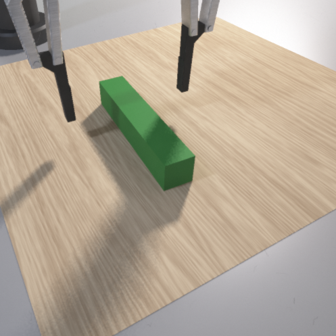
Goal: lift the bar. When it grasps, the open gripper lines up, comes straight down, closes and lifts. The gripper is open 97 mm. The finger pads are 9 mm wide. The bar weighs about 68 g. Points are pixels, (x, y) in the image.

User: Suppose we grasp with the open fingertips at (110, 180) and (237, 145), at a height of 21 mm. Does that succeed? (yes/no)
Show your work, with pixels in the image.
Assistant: Way in: clear.
The fingers overlap it by 4 mm from their tips.
Width at the pads: 23 mm
Once gripped, the pads press on it head-on.
Weight: about 68 g
Center of mass: (140, 125), 62 mm horizontally from the middle of where it's gripped
The pads can hold that.
Answer: yes
